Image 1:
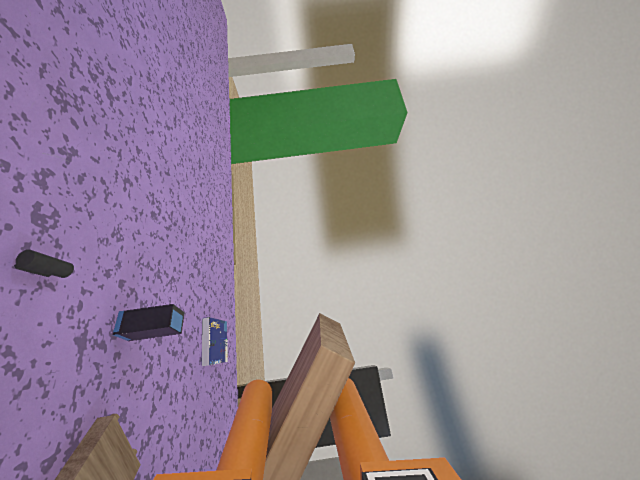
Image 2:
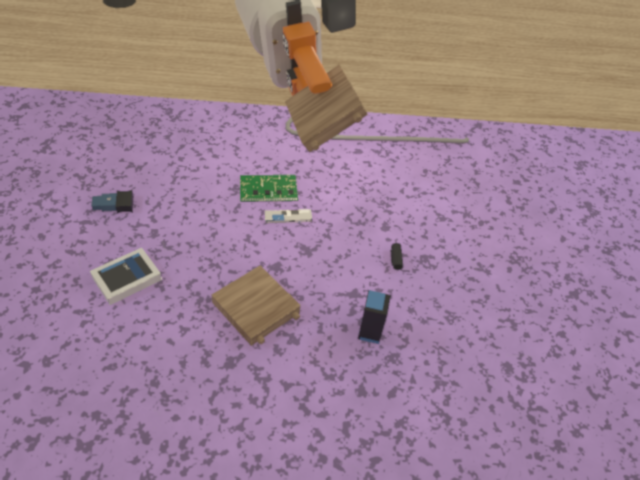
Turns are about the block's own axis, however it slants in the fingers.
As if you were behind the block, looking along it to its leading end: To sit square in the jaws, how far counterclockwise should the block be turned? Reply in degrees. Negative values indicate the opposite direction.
27
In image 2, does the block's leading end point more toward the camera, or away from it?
toward
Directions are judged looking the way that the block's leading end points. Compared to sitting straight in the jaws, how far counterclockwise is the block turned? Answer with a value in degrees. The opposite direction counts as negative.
-27
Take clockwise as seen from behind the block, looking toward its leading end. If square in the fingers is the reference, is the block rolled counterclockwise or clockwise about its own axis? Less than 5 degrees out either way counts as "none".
clockwise
